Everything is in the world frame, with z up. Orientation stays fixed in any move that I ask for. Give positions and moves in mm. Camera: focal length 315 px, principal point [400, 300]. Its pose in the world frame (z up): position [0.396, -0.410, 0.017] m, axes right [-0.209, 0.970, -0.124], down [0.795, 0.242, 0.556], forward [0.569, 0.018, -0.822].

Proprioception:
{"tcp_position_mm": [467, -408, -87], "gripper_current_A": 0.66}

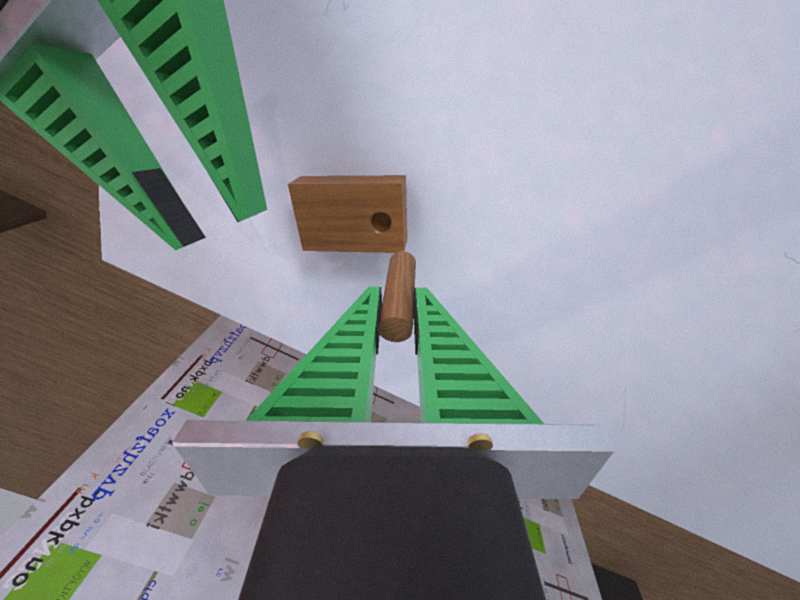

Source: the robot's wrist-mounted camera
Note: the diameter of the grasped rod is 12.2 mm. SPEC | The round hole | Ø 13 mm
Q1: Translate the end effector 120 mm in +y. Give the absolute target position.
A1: [467, -288, -87]
